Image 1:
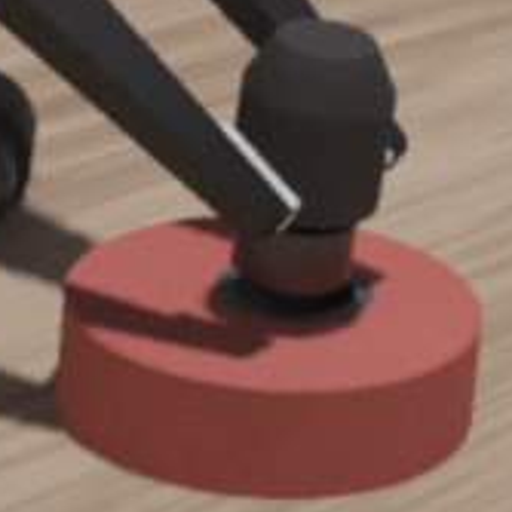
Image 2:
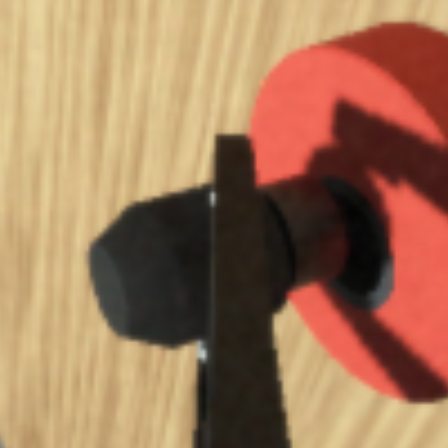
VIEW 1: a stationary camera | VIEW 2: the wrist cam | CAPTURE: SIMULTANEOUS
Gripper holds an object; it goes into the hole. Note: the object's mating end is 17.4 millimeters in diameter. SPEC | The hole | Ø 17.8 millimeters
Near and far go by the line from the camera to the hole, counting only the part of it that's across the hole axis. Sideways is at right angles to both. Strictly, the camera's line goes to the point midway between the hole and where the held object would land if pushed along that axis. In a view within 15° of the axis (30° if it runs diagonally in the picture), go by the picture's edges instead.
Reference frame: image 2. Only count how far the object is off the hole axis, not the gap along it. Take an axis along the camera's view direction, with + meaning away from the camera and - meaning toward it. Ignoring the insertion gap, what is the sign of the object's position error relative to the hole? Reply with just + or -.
-

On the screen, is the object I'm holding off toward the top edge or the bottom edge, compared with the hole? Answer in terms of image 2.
top

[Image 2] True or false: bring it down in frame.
True

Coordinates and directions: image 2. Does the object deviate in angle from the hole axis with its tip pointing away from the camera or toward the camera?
Toward

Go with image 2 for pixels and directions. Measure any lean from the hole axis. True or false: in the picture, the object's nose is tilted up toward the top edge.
False

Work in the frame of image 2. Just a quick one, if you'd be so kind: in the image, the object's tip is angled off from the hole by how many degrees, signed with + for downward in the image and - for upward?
+4.1°
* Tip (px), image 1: [287, 282]
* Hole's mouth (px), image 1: [294, 288]
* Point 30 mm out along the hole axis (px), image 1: [313, 92]
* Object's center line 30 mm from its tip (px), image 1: [319, 88]
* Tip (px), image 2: [329, 221]
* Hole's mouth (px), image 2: [347, 244]
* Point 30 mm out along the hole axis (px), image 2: [187, 311]
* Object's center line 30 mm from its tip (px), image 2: [155, 275]
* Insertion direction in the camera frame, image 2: [0.84, -0.20, 0.51]
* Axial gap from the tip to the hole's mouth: 3.2 mm
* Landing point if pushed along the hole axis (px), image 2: [345, 214]
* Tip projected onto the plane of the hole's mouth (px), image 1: [285, 303]

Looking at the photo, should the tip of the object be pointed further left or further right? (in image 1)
It should be pointed further right.
